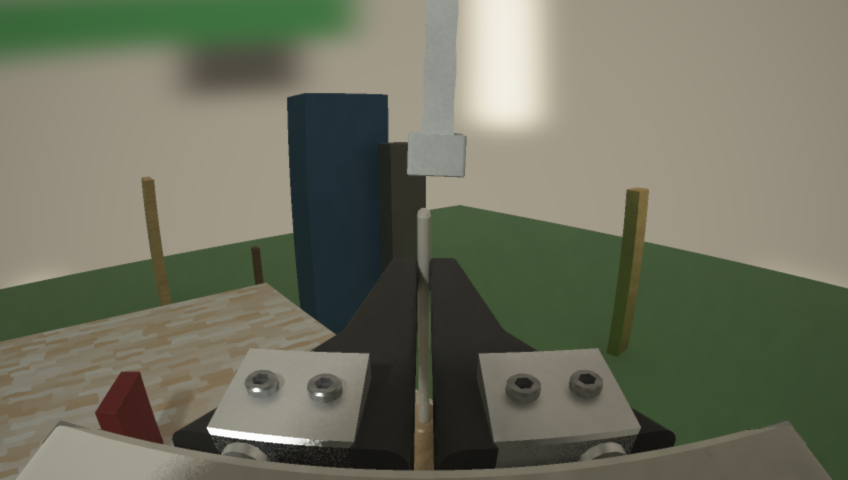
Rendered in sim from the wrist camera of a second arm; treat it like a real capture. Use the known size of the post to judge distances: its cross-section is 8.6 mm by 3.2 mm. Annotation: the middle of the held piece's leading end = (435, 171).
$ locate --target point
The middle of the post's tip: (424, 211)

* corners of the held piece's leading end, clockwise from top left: (409, 166), (458, 168), (465, 177), (406, 175)
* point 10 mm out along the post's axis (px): (424, 171)
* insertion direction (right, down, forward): [0.00, 0.96, 0.29]
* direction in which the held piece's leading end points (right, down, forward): [-0.03, 0.96, 0.27]
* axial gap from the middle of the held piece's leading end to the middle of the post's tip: 10 mm
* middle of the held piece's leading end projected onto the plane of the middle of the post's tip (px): (434, 208)
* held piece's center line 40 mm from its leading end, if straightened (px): (435, 13)

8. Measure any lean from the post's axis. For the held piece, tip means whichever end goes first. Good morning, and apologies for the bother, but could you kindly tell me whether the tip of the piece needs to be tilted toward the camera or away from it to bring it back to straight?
Away

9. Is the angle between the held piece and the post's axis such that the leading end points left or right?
left

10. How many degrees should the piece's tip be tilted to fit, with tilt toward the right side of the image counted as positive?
2°

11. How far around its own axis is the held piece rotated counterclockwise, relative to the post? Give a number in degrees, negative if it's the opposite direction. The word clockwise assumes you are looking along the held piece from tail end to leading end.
0

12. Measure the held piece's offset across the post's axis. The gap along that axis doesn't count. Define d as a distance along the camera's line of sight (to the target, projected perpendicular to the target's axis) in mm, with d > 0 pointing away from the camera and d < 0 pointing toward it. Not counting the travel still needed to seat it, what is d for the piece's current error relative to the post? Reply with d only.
3

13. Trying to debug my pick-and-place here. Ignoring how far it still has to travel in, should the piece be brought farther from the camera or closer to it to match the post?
Closer
